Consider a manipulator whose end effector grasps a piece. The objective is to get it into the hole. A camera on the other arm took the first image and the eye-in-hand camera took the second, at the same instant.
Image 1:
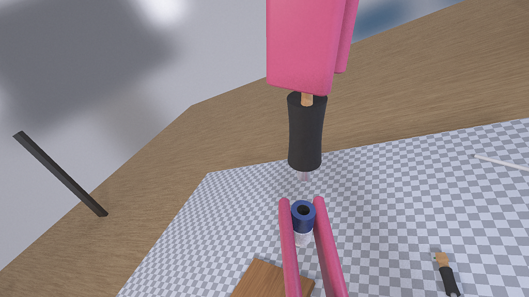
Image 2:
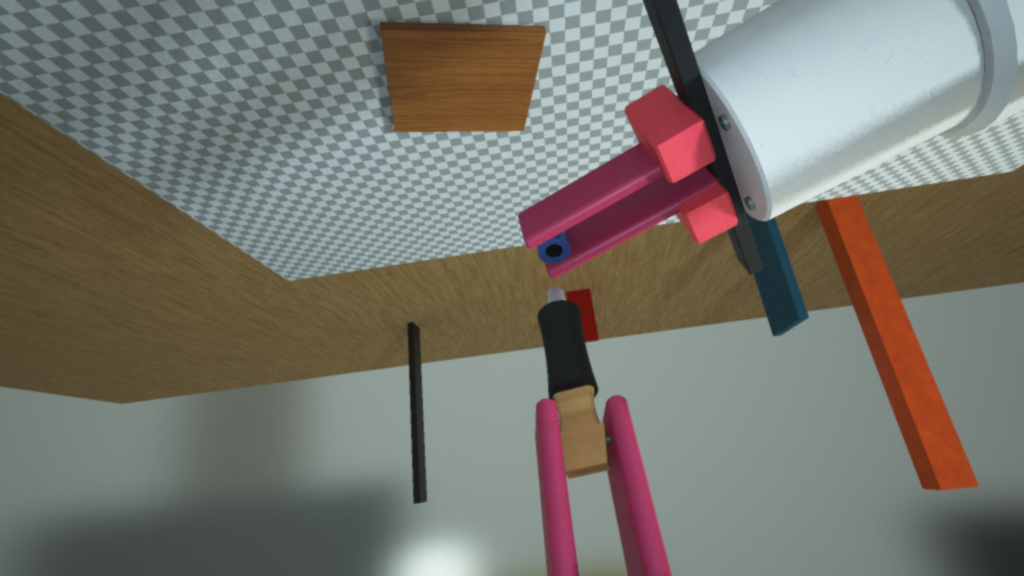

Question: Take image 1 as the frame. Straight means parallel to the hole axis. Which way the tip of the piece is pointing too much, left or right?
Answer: It points too much to the right.
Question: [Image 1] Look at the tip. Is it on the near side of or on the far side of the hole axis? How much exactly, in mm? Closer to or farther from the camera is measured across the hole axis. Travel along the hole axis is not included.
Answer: 2 mm to the far side
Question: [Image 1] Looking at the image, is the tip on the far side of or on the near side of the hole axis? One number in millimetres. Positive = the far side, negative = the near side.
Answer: 2
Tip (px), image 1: (303, 176)
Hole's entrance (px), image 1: (303, 209)
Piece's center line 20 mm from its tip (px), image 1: (305, 141)
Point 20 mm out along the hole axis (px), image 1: (307, 181)
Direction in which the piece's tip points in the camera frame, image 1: [0.07, 0.78, 0.62]
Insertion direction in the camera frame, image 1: [0.01, 0.78, 0.62]
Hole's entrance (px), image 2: (554, 251)
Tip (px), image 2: (555, 293)
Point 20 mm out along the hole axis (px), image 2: (560, 287)
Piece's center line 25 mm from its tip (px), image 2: (566, 352)
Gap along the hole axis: 20 mm
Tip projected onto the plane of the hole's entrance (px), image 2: (549, 256)
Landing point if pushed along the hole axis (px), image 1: (300, 205)
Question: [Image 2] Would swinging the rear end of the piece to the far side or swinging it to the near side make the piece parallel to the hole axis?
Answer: Near side
